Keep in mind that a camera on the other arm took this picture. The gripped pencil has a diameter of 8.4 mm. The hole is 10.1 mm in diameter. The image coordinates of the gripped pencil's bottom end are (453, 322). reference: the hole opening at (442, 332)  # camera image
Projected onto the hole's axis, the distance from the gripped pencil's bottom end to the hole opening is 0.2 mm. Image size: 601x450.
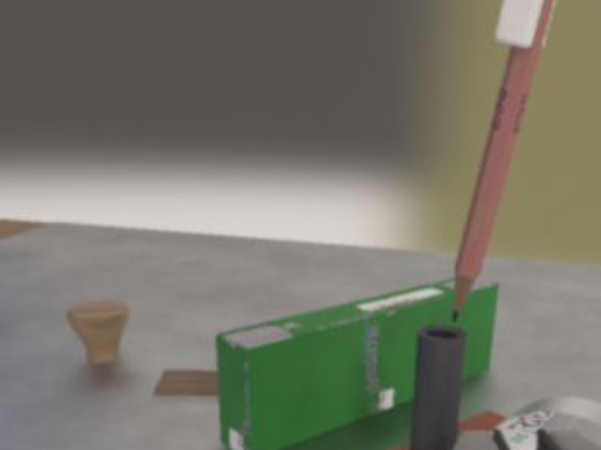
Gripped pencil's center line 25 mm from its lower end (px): (472, 249)
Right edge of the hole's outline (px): (458, 333)
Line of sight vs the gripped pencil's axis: 69.4 degrees
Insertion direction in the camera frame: [-0.05, 0.91, 0.41]
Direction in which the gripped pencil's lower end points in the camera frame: [-0.20, 0.86, 0.47]
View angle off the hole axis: 71.5 degrees
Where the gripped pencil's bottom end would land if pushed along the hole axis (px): (453, 323)
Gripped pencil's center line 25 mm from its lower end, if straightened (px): (460, 247)
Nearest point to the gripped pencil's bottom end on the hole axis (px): (442, 331)

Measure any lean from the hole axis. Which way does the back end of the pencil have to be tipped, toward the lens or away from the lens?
Away from the lens

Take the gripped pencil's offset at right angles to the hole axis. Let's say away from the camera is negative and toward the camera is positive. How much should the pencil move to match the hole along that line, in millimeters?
+10.4 mm

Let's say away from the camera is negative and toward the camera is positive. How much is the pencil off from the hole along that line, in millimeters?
-10.4 mm

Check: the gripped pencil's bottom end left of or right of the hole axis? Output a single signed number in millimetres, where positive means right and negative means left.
3.4

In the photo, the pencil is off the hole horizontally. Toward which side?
The right side
